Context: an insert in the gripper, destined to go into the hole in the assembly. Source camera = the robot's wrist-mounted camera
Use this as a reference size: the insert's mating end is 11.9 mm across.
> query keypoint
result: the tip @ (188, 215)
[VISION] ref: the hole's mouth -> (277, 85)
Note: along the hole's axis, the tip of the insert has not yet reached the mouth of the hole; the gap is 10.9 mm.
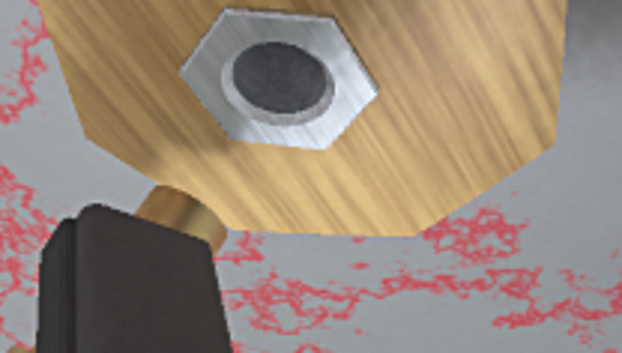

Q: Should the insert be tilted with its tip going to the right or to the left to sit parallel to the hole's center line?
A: Left
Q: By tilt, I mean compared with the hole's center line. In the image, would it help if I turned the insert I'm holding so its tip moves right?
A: No
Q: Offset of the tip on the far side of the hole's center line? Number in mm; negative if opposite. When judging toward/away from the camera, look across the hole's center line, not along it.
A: +16.2
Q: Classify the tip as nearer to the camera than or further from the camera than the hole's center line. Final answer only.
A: Further
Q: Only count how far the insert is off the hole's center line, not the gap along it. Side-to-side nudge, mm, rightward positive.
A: 6.7 mm
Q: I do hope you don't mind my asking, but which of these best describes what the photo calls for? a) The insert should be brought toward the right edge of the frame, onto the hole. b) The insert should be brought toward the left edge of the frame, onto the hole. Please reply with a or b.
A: a
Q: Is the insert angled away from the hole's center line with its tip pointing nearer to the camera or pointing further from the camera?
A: Nearer
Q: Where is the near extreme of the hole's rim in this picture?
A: (287, 50)
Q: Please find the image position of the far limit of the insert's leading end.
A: (187, 234)
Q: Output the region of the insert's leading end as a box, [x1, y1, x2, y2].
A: [150, 185, 227, 243]
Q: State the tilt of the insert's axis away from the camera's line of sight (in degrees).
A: 67°
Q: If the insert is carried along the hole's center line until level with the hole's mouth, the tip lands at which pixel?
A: (206, 154)
